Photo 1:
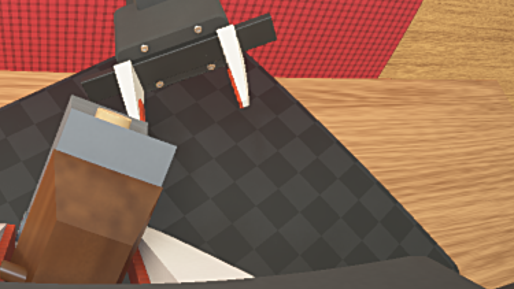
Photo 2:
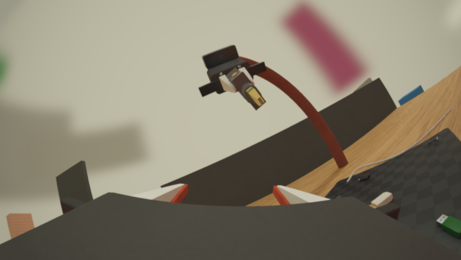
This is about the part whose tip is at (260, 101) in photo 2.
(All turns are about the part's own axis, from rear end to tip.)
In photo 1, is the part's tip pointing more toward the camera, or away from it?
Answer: Away
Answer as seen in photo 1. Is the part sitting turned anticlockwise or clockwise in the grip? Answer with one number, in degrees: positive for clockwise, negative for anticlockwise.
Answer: 20
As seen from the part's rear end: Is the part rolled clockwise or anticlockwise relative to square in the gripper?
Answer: Clockwise
